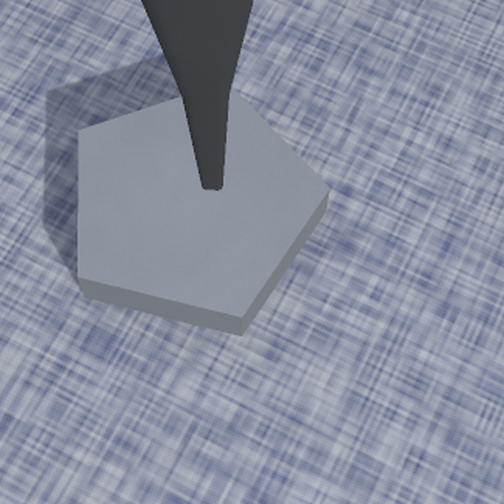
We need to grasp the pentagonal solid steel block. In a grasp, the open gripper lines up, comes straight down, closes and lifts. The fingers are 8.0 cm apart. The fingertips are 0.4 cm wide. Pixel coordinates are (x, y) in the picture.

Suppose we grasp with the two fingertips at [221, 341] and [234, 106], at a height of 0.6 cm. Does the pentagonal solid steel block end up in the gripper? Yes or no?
No
